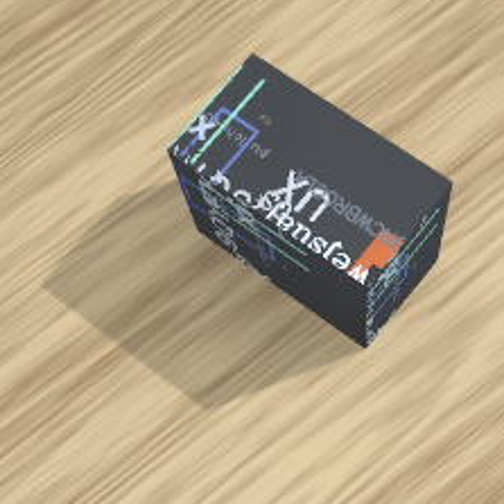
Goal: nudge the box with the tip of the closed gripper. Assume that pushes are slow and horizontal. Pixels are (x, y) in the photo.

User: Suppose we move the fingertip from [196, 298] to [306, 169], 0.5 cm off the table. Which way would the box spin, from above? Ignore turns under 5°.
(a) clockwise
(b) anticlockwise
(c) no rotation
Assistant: a
